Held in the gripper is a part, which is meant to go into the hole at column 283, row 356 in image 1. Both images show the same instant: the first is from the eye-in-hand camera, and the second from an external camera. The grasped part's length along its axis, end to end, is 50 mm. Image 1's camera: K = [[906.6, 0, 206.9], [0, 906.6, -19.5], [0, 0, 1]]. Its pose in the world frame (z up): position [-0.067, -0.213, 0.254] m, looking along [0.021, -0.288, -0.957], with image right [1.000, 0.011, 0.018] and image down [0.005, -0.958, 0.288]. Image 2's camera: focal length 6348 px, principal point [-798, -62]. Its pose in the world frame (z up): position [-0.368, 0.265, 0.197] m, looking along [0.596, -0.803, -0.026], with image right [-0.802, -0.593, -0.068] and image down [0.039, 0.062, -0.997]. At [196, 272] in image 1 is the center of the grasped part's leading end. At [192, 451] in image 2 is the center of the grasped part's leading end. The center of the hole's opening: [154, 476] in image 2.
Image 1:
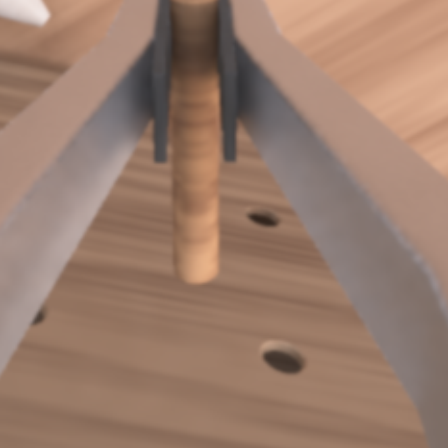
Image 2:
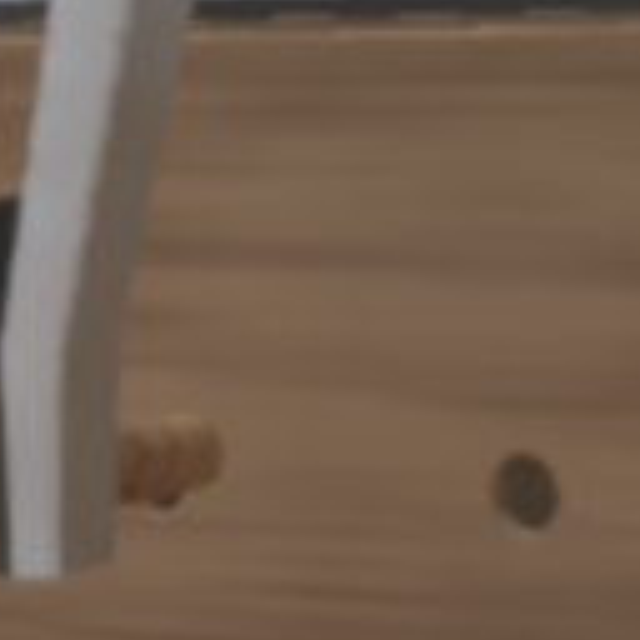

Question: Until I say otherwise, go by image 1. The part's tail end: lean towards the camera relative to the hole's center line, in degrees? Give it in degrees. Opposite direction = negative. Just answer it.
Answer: 4
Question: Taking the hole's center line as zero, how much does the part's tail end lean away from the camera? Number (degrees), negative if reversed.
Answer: -4
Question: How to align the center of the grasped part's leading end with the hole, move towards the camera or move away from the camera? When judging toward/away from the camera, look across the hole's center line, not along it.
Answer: away
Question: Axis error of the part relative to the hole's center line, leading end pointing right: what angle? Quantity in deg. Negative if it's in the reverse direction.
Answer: 13
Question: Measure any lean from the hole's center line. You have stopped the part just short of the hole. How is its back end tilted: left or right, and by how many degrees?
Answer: Left, 13°
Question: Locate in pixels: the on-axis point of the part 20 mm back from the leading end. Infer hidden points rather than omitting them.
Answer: [195, 166]
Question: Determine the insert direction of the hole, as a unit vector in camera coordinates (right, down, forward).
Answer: [-0.23, 0.93, 0.28]
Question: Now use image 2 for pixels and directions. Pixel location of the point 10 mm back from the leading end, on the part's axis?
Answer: [146, 462]
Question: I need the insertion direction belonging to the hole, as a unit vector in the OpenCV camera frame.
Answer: [0.75, -0.07, 0.66]
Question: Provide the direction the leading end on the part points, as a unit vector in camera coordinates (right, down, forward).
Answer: [0.58, -0.04, 0.81]
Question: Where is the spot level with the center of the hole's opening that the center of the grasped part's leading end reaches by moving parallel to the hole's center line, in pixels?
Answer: [304, 429]
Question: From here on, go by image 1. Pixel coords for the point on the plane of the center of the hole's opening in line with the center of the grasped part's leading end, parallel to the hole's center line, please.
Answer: [173, 358]
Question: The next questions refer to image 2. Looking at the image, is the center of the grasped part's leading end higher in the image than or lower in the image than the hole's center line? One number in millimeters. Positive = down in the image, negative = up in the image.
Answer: -1.9
